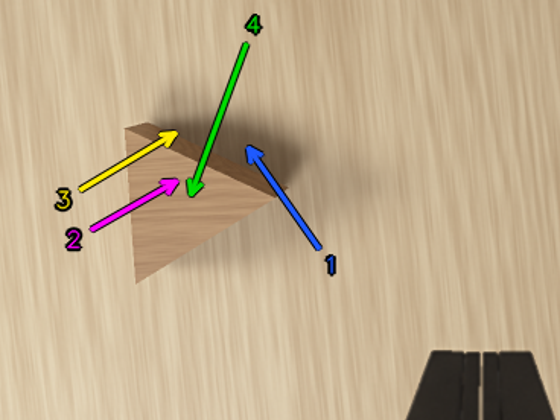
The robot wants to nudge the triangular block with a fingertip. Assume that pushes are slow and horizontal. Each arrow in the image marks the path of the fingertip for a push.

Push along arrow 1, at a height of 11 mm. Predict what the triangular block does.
It slides, and turns counterclockwise by about 45° (seen from above).
